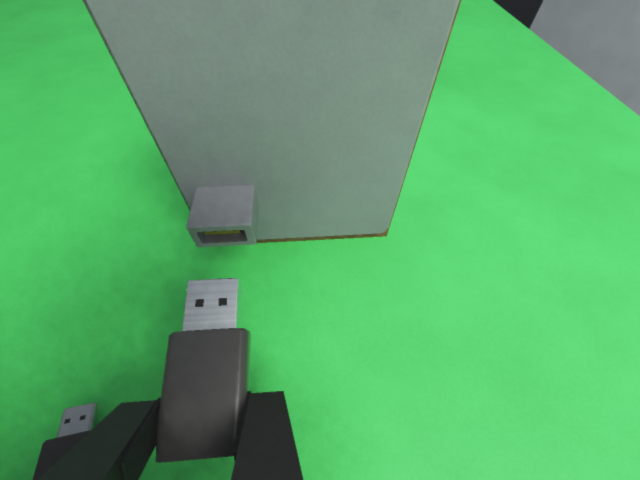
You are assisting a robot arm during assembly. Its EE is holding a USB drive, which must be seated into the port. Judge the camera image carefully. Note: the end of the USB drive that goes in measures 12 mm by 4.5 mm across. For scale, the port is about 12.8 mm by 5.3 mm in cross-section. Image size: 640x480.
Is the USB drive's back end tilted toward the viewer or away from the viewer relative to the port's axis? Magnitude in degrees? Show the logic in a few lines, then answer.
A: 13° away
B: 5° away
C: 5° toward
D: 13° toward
If it were straight, the USB drive would be seen about 62° from end-on
It's seen about 75° from end-on
Its back end leans 75 - 62 = 13° away from the viewer, so its tip points toward the viewer
Final answer: A

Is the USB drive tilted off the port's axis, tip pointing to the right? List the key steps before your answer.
Tip at (215, 281)
30 mm back along its center line: (205, 421)
If it were straight, that would be at (193, 423)
The difference has a component of 11.7 px to the right
At about 5.4 px/mm, that's 11.7 / 5.4 = 2.2 mm
Its back end leans asin(2.2 / 30) = 4° that way, so its tip points to the left
Final answer: no

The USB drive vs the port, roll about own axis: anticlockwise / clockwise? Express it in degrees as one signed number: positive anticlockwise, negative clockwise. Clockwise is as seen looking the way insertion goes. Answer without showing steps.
-2

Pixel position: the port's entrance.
(222, 236)

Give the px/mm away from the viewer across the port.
2.2

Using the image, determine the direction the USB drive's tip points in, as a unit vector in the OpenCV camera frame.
[-0.06, -0.92, 0.39]

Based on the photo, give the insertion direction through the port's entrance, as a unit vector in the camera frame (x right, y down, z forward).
[-0.07, -0.80, 0.59]

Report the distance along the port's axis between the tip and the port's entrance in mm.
13.9 mm

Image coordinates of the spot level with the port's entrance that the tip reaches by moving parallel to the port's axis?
(222, 236)

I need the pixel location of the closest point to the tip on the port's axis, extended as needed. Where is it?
(215, 281)
